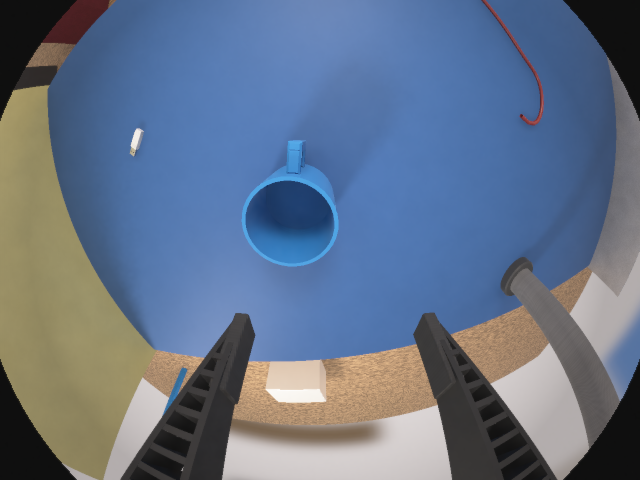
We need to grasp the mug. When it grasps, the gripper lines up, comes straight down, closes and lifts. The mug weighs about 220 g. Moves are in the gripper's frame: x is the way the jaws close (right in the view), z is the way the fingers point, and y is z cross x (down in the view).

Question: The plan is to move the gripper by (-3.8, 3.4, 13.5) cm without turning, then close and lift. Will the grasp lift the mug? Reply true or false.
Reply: false
